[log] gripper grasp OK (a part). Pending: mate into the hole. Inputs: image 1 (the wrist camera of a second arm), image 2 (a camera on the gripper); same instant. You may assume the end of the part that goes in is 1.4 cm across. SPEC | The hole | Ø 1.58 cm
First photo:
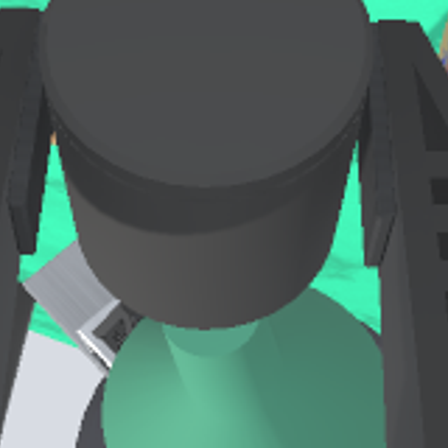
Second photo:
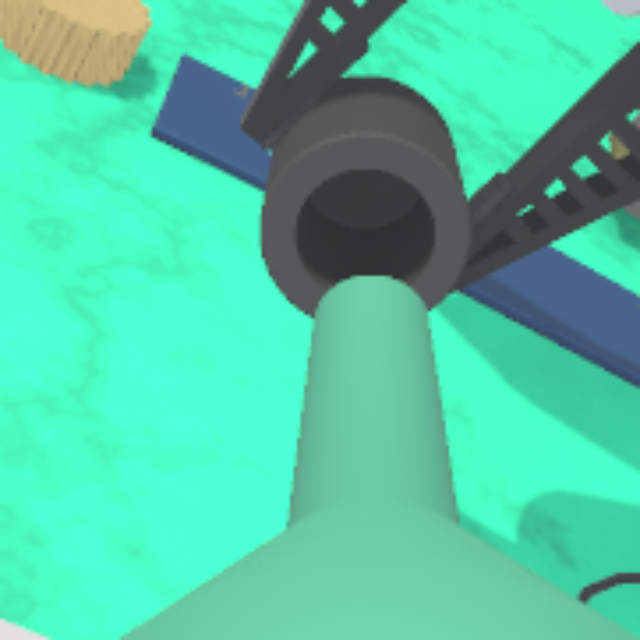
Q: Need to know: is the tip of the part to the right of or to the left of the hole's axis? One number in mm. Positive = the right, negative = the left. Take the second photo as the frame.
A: 0.4
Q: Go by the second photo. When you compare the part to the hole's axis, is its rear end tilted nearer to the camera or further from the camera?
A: Further
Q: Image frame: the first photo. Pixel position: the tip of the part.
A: (209, 309)
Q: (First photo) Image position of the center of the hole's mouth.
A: (206, 210)
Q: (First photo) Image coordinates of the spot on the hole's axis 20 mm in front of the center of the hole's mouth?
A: (205, 289)
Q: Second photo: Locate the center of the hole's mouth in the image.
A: (365, 235)
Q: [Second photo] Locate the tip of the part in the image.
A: (371, 325)
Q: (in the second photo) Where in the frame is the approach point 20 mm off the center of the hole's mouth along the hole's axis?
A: (366, 302)
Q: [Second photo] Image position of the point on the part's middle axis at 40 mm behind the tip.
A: (374, 602)
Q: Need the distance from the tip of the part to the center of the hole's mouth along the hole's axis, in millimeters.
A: 25.6 mm
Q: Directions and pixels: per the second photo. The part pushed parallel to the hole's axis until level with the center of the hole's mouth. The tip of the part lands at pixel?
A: (369, 237)
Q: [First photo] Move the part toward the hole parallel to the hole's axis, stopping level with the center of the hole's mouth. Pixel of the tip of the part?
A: (210, 211)
